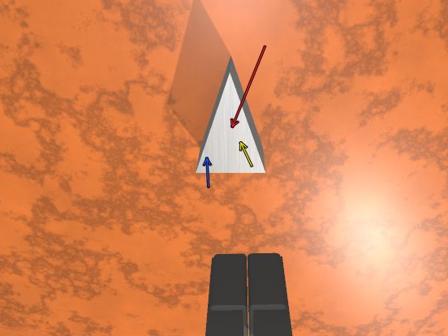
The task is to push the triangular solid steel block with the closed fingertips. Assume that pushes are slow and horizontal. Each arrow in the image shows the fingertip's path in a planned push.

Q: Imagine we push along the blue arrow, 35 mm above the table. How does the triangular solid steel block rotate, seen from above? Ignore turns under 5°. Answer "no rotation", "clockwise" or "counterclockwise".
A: clockwise
